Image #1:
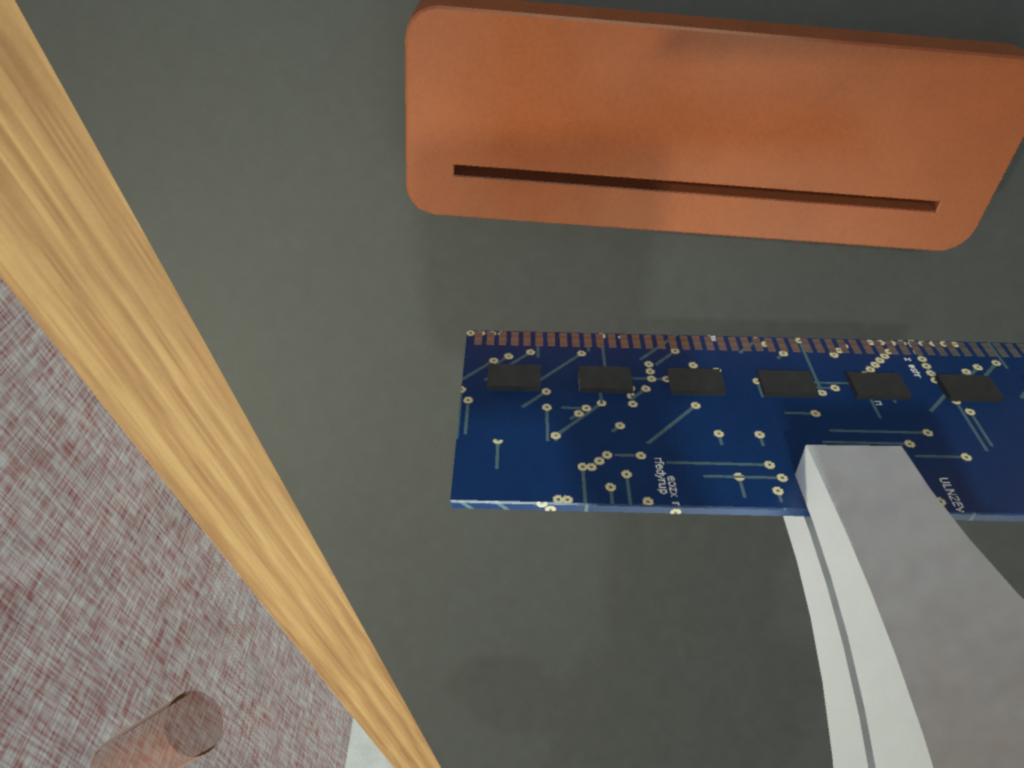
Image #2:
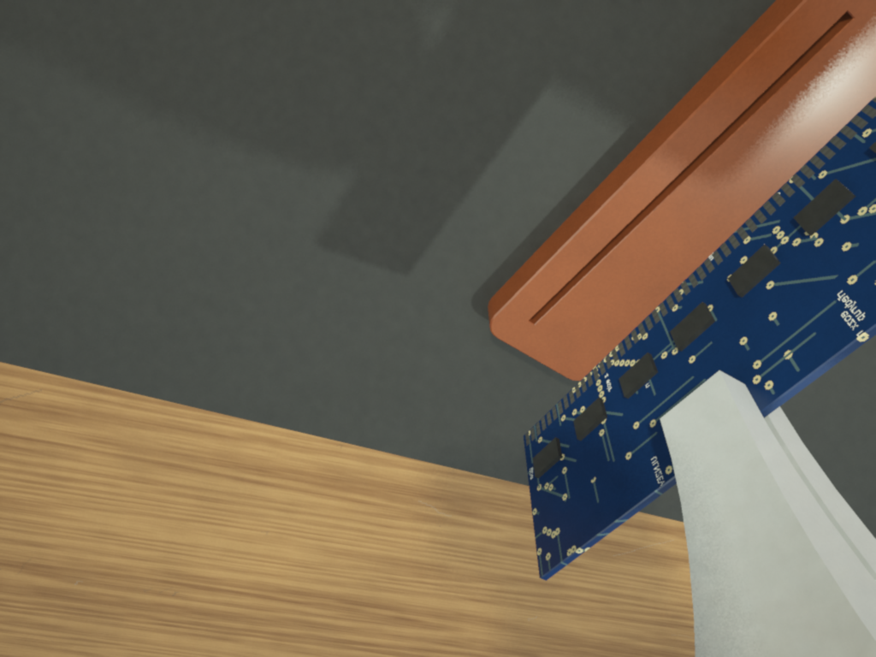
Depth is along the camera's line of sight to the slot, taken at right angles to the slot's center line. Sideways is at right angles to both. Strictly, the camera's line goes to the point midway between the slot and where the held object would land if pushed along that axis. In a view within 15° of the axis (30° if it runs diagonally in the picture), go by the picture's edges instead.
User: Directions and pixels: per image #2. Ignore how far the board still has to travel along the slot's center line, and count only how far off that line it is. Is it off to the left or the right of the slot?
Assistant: left
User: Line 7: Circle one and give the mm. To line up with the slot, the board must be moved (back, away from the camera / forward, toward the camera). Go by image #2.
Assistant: Back, away from the camera, 5.7 mm
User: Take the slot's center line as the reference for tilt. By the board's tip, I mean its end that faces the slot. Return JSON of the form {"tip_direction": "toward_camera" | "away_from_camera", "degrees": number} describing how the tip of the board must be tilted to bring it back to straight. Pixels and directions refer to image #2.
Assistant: {"tip_direction": "toward_camera", "degrees": 2}
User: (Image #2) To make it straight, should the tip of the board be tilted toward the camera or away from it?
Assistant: The tip should be tilted 2° toward the camera.
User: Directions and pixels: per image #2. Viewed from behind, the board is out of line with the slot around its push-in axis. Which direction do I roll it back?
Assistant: Clockwise
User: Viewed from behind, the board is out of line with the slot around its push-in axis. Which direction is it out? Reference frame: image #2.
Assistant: Counterclockwise
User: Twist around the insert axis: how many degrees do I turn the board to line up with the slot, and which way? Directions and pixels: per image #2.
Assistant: 4°, clockwise
